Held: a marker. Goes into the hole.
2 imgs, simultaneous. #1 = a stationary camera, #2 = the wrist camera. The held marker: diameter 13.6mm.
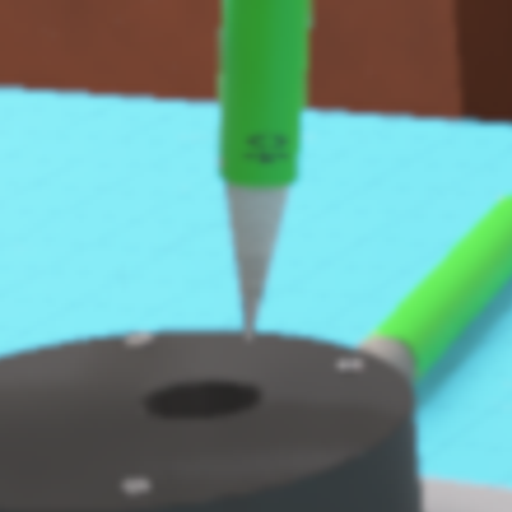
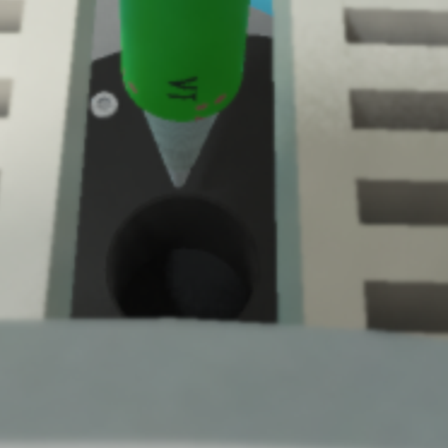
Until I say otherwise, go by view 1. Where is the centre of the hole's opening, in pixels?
[203, 398]

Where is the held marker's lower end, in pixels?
[249, 337]

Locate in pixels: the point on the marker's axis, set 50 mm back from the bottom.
[264, 46]

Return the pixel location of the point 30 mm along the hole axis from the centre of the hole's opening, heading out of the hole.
[185, 225]

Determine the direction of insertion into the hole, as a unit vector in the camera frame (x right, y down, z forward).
[0.03, 0.94, 0.35]

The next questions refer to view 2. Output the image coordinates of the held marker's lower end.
[178, 182]

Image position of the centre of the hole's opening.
[182, 266]

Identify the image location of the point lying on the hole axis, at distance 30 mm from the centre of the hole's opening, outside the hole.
[179, 197]

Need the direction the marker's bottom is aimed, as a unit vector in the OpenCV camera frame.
[-0.04, 0.61, 0.80]

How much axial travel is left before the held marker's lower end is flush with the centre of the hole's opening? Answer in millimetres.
10 mm

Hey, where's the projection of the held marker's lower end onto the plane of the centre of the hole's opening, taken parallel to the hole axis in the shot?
[179, 206]

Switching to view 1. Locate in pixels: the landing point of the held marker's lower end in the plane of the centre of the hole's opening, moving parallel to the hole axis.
[254, 395]

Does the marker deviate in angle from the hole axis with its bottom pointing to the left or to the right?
Left

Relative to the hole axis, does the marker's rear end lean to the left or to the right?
Right

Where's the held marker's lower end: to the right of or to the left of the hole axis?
Right

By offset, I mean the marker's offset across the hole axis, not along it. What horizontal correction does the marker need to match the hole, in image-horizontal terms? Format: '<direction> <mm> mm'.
left 8 mm

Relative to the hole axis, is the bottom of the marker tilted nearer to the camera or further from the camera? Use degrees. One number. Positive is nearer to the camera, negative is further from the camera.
-3

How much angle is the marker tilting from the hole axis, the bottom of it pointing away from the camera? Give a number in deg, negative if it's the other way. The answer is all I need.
3
